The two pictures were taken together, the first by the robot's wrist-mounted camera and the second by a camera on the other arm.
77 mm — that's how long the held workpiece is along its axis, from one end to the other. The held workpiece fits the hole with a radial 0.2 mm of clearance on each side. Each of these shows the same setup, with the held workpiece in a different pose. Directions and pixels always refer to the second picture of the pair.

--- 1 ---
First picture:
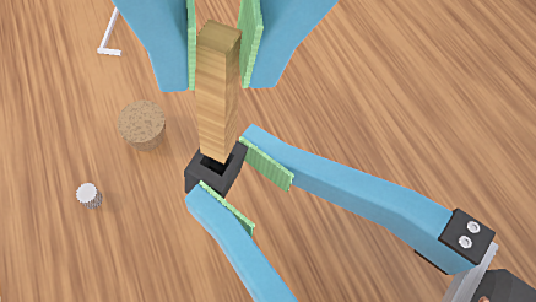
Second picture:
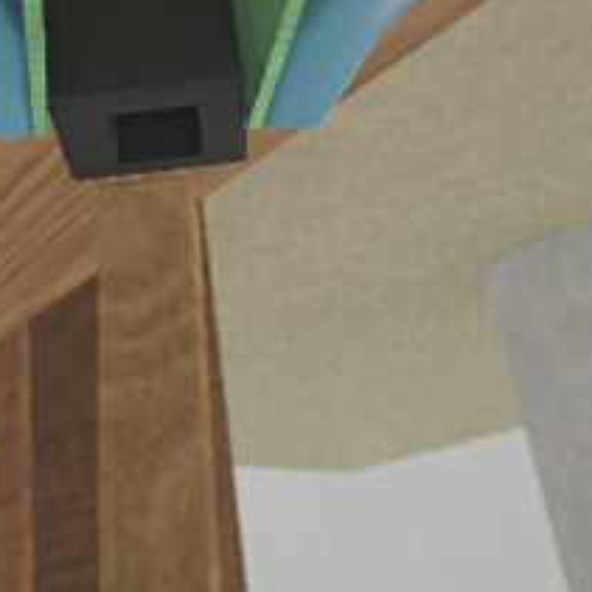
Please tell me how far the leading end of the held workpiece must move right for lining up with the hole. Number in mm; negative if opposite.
1.7

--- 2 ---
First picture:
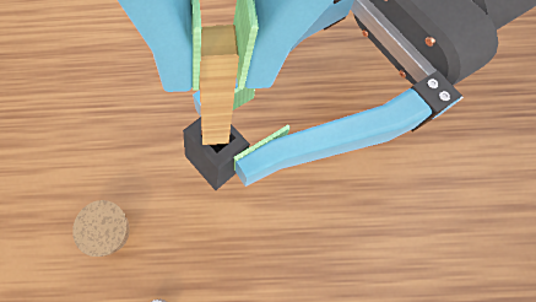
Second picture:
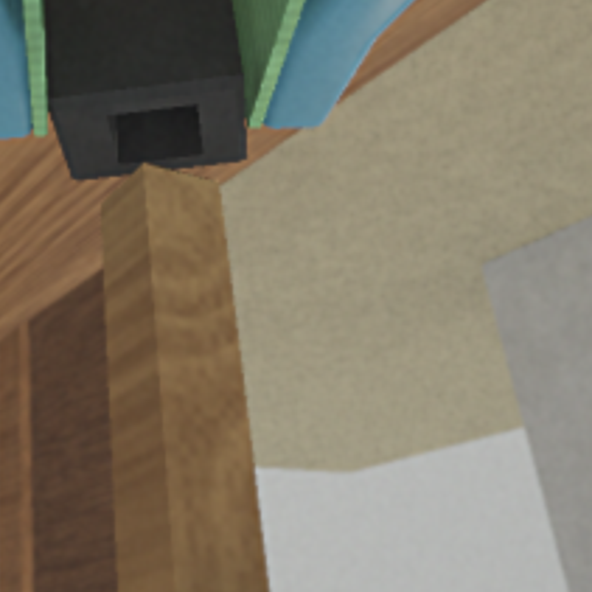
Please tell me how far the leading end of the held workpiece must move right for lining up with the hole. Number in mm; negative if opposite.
0.4

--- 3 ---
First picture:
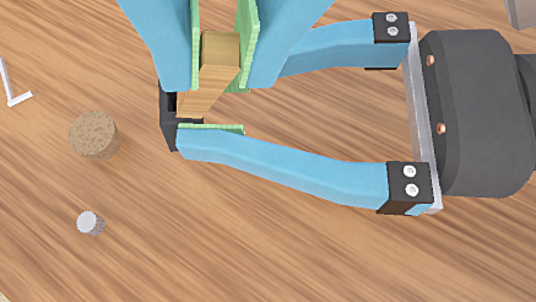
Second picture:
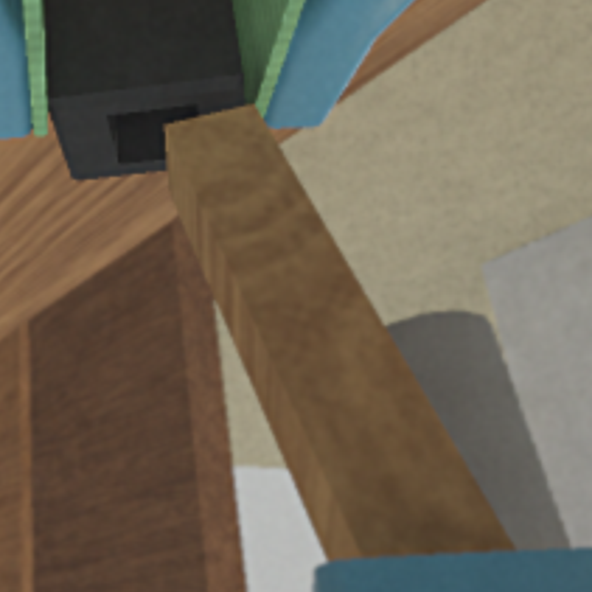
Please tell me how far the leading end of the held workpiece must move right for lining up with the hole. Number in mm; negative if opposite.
-7.1

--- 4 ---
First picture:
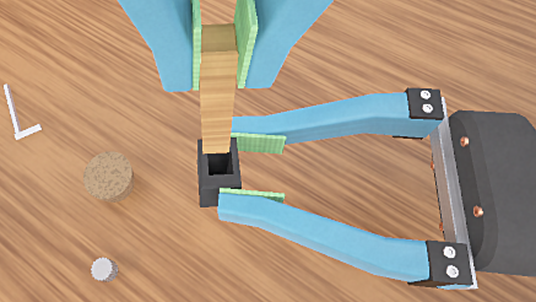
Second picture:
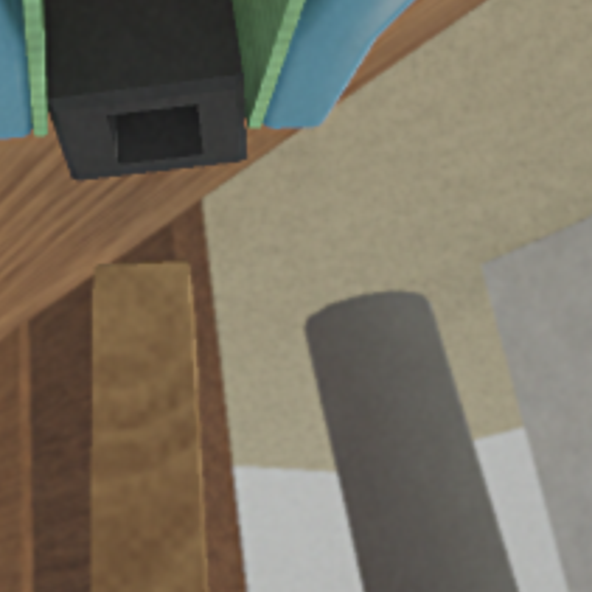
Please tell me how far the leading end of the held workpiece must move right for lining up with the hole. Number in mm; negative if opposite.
3.2

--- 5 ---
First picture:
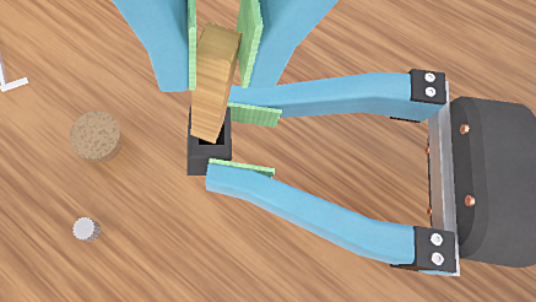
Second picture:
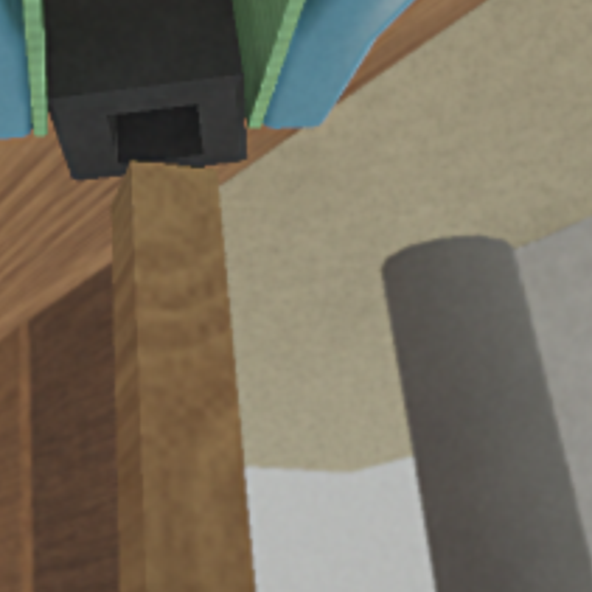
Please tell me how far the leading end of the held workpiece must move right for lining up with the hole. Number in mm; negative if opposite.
-0.2
